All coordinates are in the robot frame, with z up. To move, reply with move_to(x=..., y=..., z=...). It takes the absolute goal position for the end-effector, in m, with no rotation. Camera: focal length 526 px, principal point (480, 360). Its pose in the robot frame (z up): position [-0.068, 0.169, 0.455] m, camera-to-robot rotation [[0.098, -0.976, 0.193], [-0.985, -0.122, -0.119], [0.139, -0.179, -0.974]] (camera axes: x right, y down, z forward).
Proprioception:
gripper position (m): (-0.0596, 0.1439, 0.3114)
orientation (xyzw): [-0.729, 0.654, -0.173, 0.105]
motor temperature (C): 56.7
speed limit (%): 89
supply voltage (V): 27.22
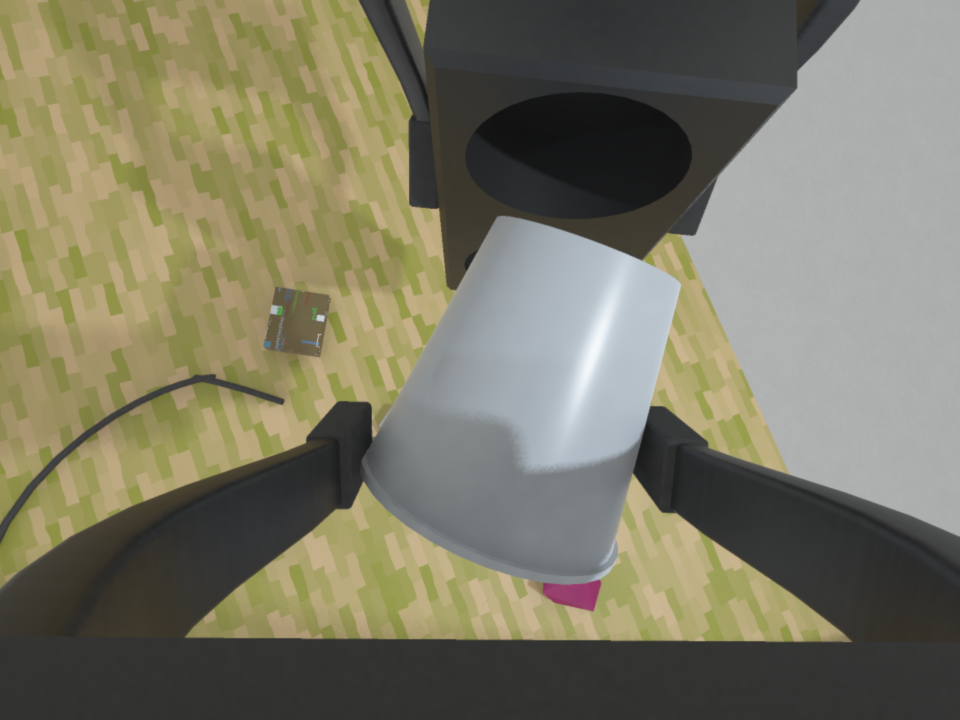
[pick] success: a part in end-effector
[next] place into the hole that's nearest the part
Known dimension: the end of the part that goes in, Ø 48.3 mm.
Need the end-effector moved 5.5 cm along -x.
move_to(x=-0.1146, y=0.1439, z=0.3114)

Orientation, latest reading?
[-0.729, 0.654, -0.173, 0.105]
